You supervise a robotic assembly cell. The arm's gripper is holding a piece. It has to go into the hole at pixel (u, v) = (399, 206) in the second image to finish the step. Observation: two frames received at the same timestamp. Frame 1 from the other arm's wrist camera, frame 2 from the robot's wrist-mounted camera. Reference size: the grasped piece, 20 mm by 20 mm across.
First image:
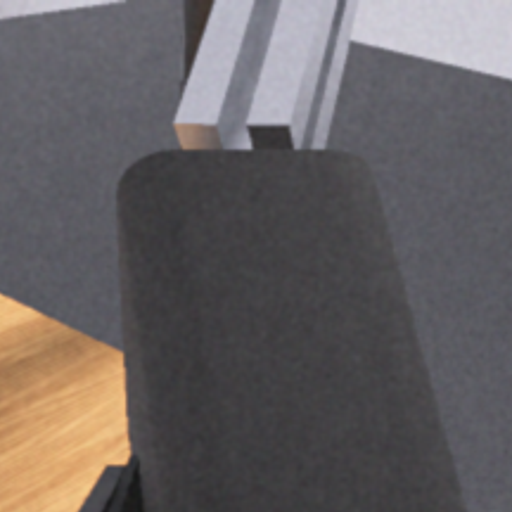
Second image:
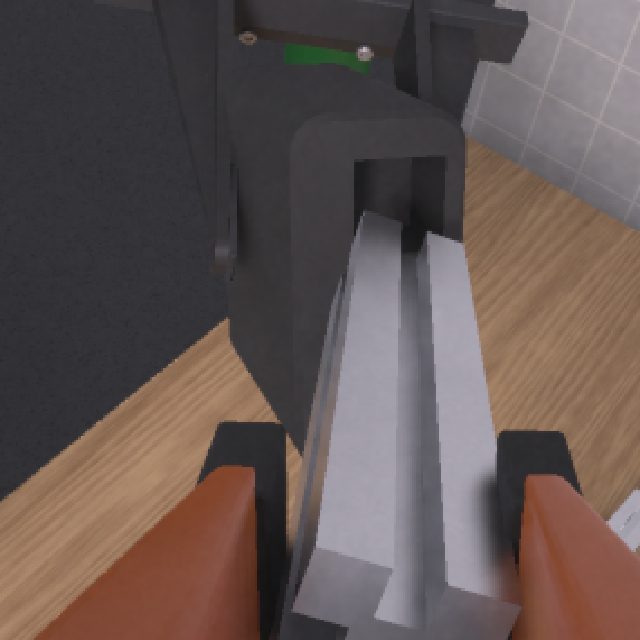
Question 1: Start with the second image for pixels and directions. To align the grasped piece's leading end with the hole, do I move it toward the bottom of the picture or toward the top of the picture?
up

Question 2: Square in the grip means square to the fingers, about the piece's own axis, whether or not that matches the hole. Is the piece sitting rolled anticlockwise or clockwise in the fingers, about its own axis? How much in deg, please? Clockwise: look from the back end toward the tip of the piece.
clockwise, 17 degrees

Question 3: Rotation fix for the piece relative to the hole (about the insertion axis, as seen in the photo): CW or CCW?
CCW

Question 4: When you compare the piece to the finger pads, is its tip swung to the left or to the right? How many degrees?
0 degrees

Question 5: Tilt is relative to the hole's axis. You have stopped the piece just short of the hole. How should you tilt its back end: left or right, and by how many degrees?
Right, 21°

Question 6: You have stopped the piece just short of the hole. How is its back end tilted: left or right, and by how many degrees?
Left, 21°
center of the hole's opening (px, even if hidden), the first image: (217, 241)
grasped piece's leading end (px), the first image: (243, 173)
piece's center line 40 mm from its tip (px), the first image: (285, 26)
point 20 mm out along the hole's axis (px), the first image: (199, 145)
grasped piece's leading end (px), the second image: (397, 274)
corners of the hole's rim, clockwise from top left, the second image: (353, 160), (446, 155), (442, 249), (353, 257)
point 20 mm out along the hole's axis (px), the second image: (436, 232)
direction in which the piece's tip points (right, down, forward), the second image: [-0.02, -0.41, 0.91]
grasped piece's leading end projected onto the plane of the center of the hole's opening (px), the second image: (361, 243)
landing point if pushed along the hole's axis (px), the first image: (264, 271)
